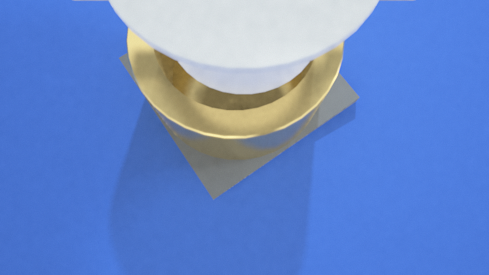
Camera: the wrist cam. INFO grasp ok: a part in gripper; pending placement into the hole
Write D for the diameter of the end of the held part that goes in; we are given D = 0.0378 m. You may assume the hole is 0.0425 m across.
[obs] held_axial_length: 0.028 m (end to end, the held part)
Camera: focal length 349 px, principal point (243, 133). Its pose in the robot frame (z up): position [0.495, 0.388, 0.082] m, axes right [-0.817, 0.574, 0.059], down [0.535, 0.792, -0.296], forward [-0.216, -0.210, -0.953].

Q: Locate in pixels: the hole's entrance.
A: (235, 32)
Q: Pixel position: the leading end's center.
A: (243, 22)
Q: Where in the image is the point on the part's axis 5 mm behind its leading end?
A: (243, 9)
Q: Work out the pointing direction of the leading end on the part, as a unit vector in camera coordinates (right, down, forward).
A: [0.00, 0.26, 0.97]
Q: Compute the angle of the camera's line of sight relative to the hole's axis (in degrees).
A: 31
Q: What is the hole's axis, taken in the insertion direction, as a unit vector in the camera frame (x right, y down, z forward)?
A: [0.00, 0.26, 0.97]
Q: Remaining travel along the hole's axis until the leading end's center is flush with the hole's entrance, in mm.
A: 4.3 mm
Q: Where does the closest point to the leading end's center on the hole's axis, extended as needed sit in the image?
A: (235, 22)
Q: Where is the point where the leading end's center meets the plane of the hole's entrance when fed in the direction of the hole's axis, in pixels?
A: (243, 31)
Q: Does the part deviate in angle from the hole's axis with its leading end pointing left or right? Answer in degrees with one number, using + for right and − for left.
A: 0
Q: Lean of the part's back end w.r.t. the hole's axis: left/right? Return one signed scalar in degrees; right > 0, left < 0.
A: 0
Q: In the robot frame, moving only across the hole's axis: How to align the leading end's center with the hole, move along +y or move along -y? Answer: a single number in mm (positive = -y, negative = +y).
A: 1.1
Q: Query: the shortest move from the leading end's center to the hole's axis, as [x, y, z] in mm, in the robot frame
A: [1.9, -1.1, -0.1]
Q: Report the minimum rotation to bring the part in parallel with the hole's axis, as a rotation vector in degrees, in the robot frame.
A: [0, 0, 0]
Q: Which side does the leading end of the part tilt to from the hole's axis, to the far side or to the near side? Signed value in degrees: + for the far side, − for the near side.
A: 0
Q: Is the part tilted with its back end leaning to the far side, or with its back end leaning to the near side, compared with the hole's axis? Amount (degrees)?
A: 0°
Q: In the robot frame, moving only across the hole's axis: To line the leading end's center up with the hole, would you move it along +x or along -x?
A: +x
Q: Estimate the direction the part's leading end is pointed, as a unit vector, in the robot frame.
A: [-0.07, 0.00, -1.00]
